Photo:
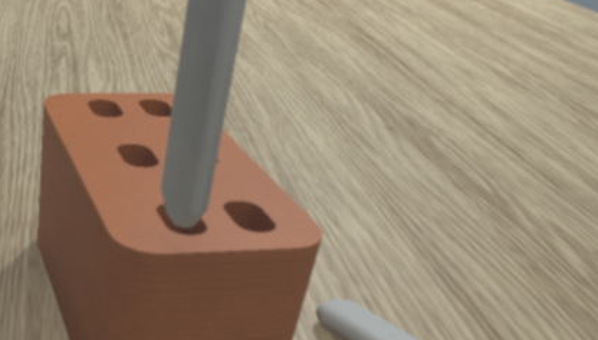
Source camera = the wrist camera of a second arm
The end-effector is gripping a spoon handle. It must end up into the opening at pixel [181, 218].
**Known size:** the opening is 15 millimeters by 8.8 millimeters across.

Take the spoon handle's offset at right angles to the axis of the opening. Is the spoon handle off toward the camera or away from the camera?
toward the camera
